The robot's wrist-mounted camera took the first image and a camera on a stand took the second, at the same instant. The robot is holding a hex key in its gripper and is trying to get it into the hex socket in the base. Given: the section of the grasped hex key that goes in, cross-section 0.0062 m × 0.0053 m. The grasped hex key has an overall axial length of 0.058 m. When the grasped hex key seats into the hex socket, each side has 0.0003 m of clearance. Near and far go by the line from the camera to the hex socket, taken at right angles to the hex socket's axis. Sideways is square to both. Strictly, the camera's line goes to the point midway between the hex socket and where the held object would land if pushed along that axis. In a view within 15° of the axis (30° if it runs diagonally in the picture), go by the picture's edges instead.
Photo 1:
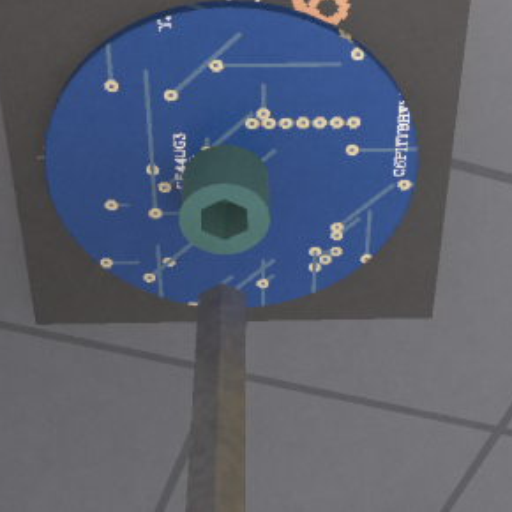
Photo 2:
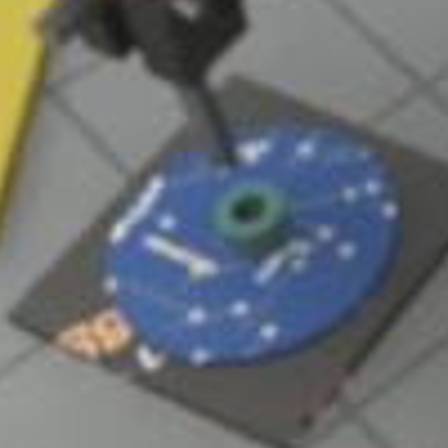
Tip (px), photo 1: [222, 300]
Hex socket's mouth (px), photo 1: [224, 219]
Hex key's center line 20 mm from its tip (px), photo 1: [217, 449]
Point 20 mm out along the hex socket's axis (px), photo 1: [220, 337]
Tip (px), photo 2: [224, 161]
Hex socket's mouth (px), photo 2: [248, 209]
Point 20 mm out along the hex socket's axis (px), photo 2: [219, 140]
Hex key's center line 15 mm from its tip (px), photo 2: [201, 108]
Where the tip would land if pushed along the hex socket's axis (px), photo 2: [246, 211]
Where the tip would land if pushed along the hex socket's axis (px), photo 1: [224, 216]
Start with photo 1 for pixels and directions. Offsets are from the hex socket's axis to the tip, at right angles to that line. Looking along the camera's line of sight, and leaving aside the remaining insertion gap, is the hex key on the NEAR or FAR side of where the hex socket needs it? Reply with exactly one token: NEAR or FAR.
NEAR
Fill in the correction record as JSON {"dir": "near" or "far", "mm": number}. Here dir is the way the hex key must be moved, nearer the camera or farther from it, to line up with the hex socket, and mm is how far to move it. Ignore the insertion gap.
{"dir": "far", "mm": 0.6}
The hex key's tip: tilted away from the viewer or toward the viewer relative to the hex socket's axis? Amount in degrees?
0°
